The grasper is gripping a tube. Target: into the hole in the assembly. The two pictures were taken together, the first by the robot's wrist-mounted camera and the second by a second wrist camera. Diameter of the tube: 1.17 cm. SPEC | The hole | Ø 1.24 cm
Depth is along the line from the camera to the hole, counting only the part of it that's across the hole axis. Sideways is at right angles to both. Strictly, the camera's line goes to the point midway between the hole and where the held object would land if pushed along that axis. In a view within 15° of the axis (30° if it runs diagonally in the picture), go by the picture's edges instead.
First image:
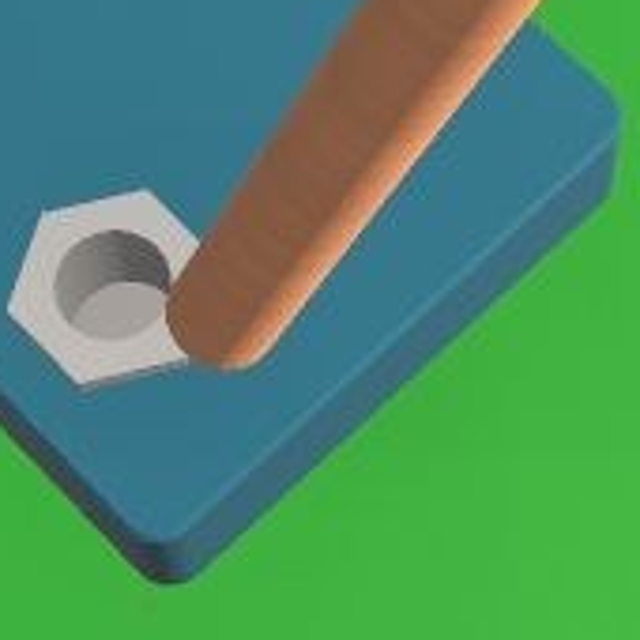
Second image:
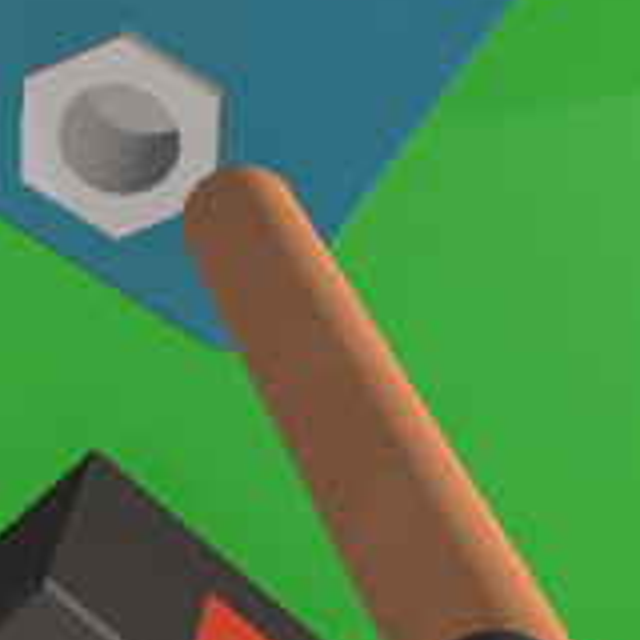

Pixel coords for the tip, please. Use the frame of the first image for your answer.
(221, 315)
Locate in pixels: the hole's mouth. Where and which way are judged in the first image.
(112, 285)
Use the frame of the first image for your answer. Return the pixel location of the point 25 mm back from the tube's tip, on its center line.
(293, 215)
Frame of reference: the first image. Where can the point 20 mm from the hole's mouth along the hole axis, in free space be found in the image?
(91, 211)
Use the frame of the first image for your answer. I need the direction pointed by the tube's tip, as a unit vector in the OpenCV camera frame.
[-0.33, 0.42, 0.84]
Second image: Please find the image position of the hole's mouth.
(119, 139)
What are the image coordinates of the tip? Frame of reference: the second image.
(239, 221)
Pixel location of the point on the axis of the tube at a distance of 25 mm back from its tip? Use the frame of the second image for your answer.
(287, 308)
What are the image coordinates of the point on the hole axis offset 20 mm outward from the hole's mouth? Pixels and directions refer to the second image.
(81, 225)
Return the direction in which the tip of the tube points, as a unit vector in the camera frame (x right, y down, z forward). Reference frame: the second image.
[-0.29, -0.30, 0.91]
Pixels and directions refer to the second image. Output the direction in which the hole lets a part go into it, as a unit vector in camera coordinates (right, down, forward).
[0.03, -0.42, 0.91]
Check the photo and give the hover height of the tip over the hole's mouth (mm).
9.2
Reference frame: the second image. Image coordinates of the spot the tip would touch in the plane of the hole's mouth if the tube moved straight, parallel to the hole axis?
(251, 182)
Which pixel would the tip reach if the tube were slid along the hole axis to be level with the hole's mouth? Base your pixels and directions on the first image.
(227, 346)
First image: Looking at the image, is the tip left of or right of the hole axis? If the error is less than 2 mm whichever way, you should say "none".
Right
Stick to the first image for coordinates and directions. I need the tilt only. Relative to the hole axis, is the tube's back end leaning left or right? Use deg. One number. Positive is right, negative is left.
19
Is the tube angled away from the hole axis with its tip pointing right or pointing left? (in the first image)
Left
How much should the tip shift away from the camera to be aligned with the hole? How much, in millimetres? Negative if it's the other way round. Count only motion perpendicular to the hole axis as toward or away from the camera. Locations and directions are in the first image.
9.8
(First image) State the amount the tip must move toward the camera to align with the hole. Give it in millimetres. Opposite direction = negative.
-9.8
